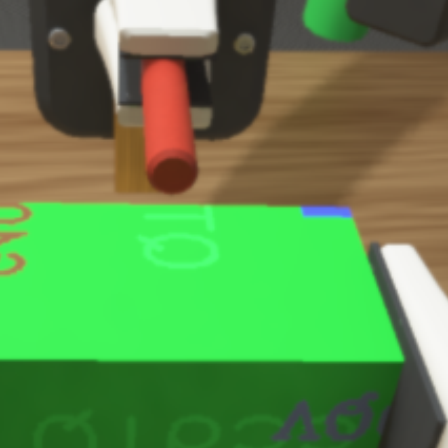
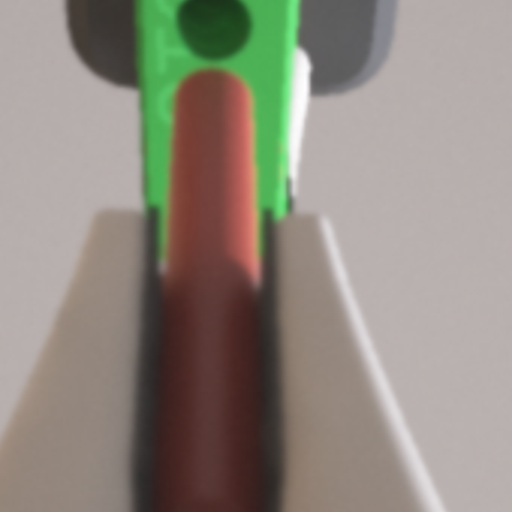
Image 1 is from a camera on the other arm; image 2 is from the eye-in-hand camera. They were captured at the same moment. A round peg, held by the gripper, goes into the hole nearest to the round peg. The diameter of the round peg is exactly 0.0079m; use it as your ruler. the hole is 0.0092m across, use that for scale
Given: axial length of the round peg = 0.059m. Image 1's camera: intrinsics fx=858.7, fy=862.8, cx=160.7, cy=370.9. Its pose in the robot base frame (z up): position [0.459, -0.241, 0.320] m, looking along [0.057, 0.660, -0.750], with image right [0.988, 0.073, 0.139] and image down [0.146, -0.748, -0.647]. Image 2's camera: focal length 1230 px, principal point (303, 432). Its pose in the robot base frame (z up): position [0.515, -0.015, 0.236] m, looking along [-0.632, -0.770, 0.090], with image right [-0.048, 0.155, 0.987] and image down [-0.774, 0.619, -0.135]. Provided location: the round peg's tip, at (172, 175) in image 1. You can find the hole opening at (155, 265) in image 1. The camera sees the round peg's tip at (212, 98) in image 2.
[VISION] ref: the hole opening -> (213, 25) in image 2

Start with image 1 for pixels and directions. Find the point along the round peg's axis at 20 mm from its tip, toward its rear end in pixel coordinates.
(167, 113)

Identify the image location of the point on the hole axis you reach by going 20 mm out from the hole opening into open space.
(150, 185)

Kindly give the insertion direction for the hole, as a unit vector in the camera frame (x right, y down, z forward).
[0.04, 0.68, -0.73]

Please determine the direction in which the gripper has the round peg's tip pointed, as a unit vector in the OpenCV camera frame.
[0.04, 0.68, -0.73]

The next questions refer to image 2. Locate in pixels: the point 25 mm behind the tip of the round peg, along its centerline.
(210, 244)

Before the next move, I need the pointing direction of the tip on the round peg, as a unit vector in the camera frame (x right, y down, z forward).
[-0.05, -0.70, 0.71]

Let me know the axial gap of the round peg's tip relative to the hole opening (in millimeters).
23.0 mm

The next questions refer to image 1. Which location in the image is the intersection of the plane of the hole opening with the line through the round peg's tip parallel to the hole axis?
(181, 265)

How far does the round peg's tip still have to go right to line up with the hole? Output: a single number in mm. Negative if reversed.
-3.4

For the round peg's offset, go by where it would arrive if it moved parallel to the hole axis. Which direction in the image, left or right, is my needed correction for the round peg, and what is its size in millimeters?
Left, 3.4 mm

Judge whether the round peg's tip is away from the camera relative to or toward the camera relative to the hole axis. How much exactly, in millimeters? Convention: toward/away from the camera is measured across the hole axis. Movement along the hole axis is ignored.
away, 0.4 mm

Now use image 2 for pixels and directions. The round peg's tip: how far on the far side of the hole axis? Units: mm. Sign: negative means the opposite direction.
-3.5

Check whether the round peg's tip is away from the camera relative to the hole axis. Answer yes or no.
no

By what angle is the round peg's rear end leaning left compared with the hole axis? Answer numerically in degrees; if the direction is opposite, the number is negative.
0
